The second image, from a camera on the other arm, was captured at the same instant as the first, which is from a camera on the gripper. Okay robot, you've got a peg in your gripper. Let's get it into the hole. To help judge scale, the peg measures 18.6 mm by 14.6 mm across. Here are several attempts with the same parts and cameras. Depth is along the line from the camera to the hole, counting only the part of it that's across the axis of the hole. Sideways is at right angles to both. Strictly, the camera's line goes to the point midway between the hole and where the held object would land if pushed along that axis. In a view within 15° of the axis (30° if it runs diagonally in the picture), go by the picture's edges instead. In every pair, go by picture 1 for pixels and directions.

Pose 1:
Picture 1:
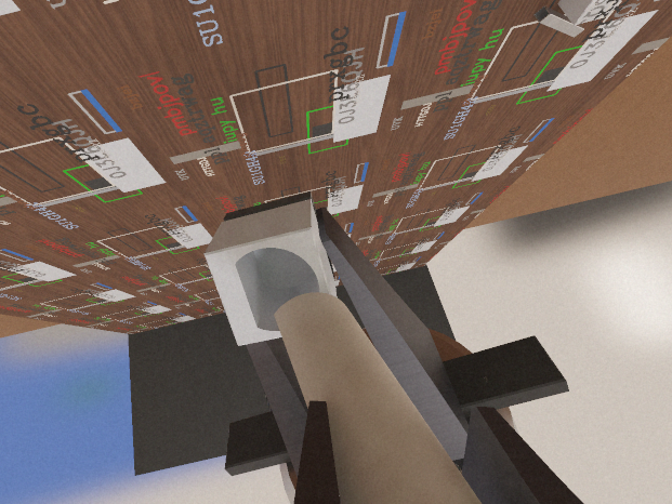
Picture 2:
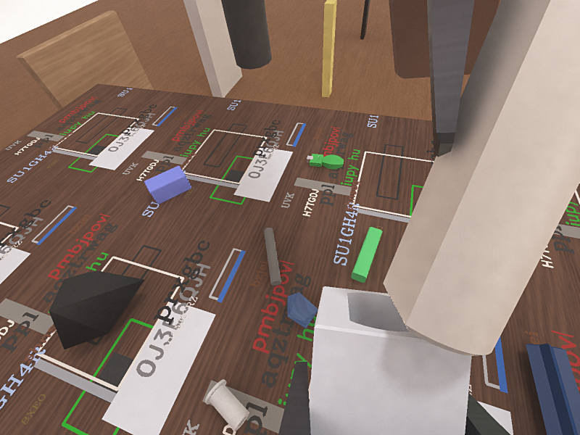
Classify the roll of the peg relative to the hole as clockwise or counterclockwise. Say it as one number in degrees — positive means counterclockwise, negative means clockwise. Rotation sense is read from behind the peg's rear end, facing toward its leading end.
+3
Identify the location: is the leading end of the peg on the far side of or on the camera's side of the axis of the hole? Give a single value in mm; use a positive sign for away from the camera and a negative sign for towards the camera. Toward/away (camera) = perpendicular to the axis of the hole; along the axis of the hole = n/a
+6.8
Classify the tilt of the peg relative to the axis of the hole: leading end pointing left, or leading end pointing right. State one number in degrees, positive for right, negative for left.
-17
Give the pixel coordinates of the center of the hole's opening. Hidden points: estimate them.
(272, 290)

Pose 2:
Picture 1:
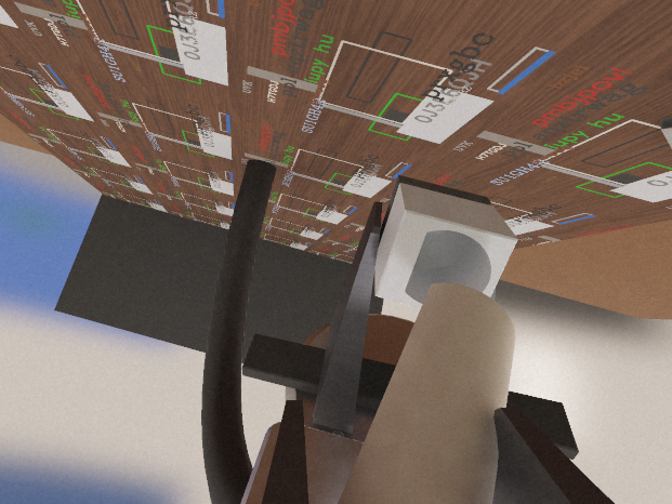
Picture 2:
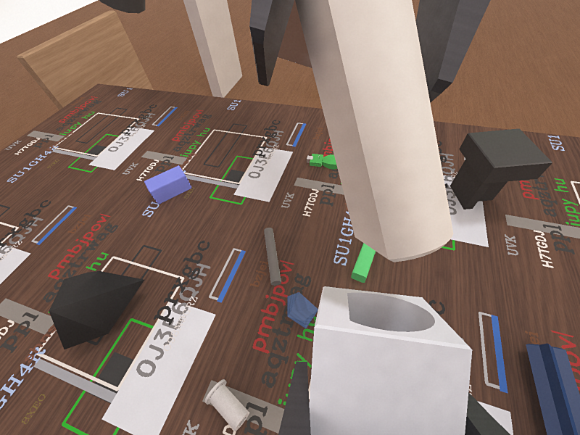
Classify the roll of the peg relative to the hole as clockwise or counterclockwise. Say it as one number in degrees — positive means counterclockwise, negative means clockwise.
+16
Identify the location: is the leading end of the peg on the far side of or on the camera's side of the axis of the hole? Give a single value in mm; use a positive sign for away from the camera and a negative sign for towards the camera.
+3.0
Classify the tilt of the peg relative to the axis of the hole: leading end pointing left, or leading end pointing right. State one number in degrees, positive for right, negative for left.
+22
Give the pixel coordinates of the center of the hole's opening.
(442, 270)

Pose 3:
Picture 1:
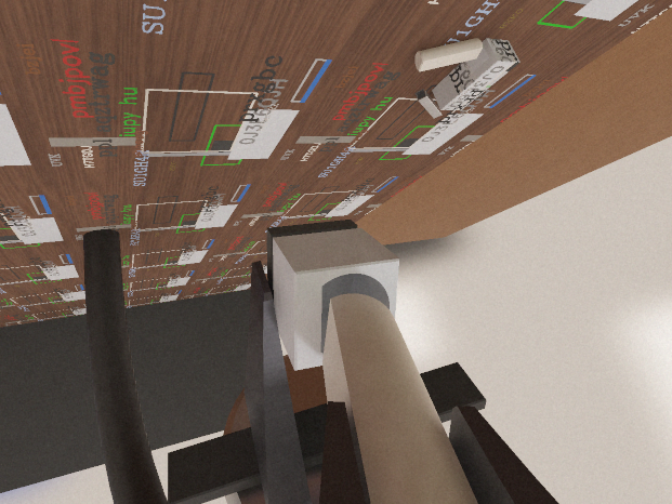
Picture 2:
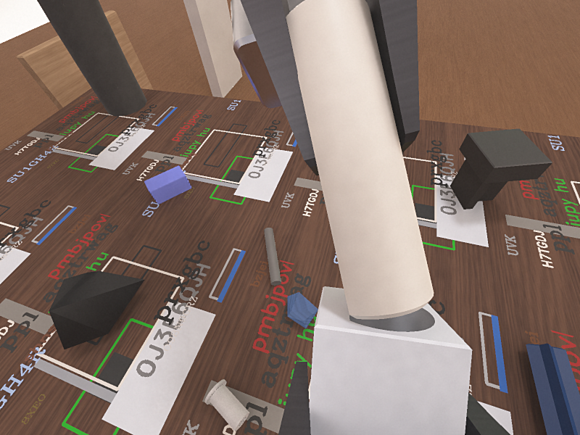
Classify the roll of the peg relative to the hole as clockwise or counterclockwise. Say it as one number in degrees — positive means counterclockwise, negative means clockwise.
-5
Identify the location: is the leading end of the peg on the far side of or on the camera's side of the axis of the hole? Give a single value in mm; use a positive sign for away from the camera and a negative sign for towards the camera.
+1.8
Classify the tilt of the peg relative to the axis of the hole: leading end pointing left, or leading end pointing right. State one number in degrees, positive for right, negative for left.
+13
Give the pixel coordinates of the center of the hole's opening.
(347, 315)

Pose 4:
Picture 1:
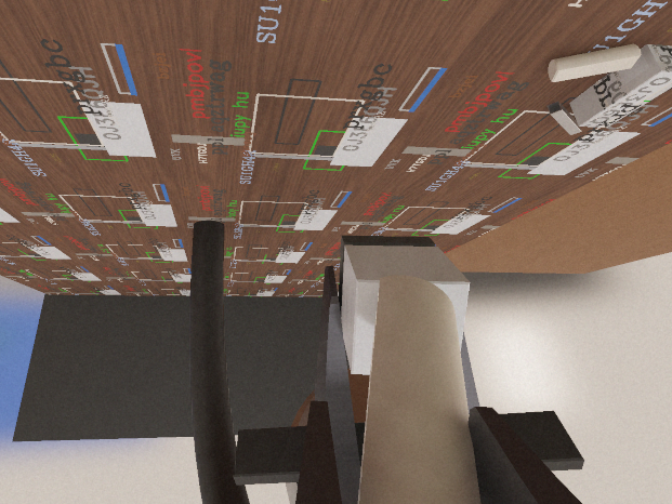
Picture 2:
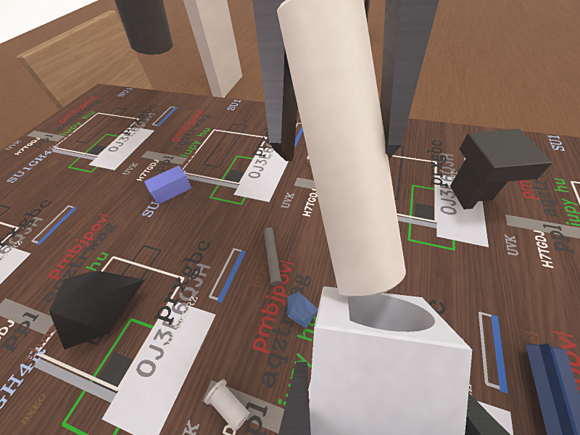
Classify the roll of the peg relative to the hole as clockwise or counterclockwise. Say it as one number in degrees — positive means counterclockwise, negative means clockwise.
0
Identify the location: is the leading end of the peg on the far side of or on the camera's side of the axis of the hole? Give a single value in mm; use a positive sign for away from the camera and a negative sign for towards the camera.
-8.2
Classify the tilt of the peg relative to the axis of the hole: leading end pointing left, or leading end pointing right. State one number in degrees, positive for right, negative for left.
+19
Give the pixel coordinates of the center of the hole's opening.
(408, 331)

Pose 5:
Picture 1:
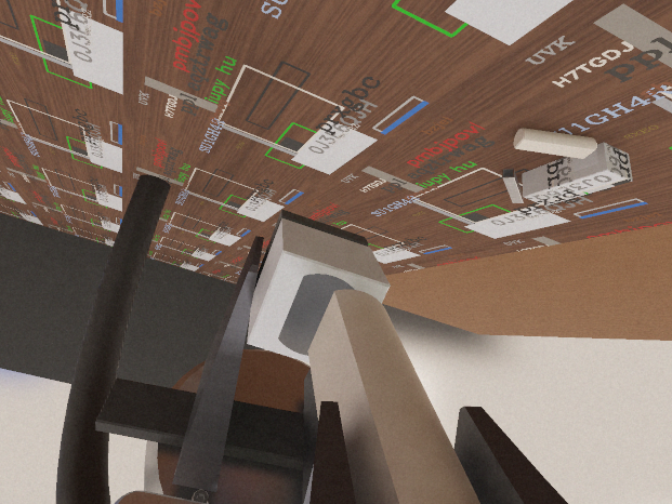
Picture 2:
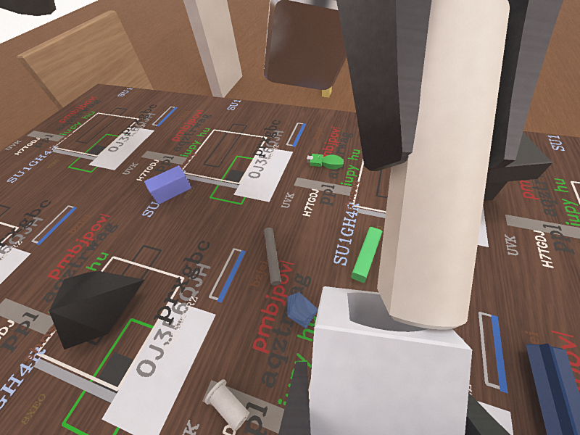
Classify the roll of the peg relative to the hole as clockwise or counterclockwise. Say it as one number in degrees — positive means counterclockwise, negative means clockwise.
0
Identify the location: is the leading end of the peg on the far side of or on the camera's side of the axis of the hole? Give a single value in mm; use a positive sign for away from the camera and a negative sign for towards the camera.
+3.0
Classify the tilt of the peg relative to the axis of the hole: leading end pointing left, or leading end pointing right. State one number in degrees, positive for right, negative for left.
-1
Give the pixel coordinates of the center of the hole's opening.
(316, 316)
